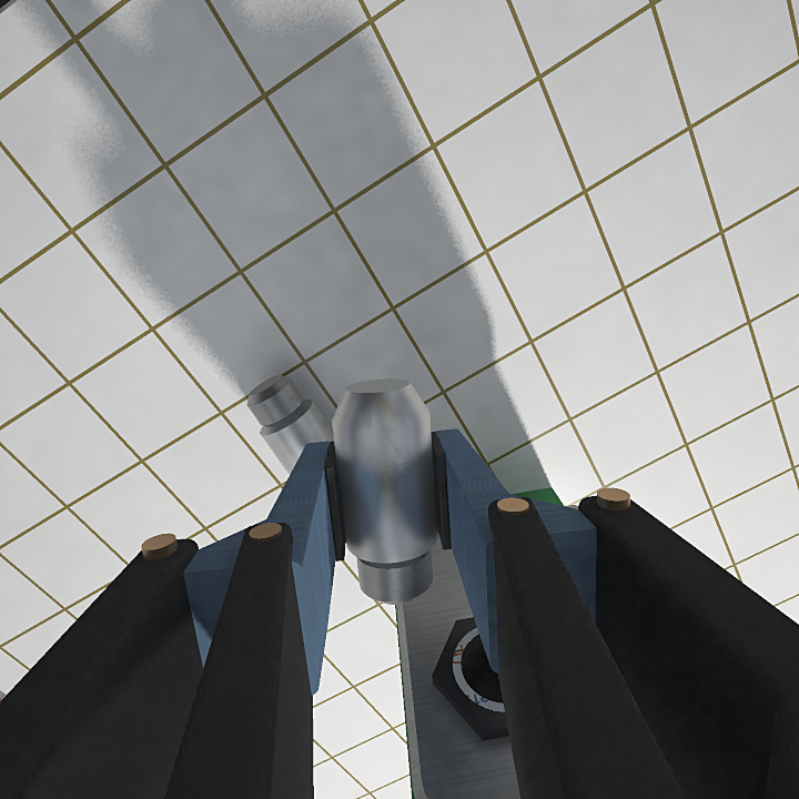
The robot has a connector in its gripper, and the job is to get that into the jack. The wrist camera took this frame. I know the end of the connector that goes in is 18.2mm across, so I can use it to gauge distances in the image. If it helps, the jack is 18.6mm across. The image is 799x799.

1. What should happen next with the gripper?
Swing the connector's back end 4° left and 9° to the near side, pivoting on its tip. Shift the connector 21.8 mm right and 17.4 mm to the near side. Then push it straight in.
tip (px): [397, 588]
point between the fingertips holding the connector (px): [386, 478]
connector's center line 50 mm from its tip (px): [378, 392]
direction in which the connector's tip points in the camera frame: [0.08, 0.97, 0.24]
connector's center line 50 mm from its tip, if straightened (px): [360, 404]
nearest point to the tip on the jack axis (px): [500, 633]
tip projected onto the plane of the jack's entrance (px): [402, 615]
